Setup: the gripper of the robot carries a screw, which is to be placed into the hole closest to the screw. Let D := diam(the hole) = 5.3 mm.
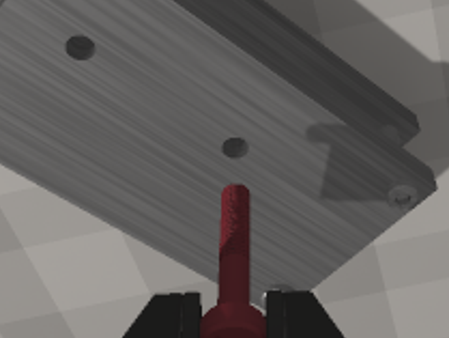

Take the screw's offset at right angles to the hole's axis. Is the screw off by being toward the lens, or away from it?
Toward the lens, 5 mm.
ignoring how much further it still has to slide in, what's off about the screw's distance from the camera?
it's too close
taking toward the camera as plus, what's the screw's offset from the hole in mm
+5 mm
